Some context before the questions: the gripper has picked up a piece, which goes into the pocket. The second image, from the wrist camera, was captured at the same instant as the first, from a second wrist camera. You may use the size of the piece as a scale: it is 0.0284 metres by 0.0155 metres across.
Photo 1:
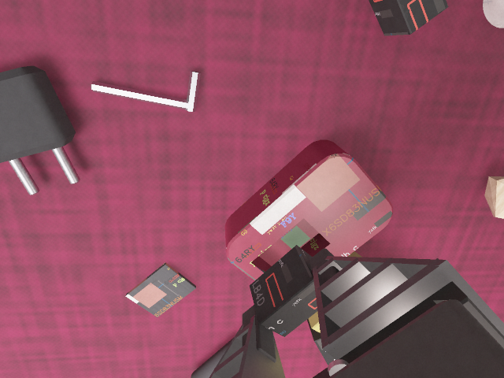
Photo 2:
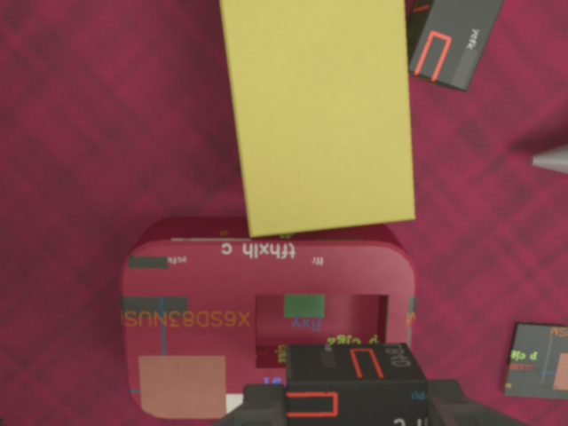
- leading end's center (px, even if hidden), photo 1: (283, 272)
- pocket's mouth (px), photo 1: (290, 253)
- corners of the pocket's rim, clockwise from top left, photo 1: (250, 262), (303, 218), (330, 243), (279, 284)
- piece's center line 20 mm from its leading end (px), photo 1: (297, 309)
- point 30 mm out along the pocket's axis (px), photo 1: (307, 298)
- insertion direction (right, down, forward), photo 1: [-0.11, -0.42, 0.90]
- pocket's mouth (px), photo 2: (321, 332)
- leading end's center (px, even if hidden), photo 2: (345, 373)
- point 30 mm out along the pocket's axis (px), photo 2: (333, 399)
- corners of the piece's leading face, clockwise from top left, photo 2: (287, 345), (403, 343), (402, 402), (287, 403)
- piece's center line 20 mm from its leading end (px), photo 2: (356, 416)
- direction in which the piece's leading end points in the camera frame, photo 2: [-0.01, -0.15, 0.99]
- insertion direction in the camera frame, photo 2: [-0.02, -0.26, 0.97]
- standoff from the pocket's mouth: 13.3 mm
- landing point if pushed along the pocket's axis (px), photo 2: (338, 346)
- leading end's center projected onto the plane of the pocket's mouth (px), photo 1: (277, 254)
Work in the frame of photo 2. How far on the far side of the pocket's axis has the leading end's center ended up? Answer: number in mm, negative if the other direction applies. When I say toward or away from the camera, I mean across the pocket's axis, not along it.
5.1
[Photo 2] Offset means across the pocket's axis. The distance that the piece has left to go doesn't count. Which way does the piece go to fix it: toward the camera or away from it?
Toward the camera, 5.1 mm.
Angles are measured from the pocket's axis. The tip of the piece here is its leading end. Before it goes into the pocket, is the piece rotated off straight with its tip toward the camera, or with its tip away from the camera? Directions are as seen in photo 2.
It's rotated with its tip away from the camera.
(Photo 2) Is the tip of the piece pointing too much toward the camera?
No
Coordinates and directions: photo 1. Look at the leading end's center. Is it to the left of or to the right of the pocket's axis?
left
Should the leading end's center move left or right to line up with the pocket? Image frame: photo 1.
right
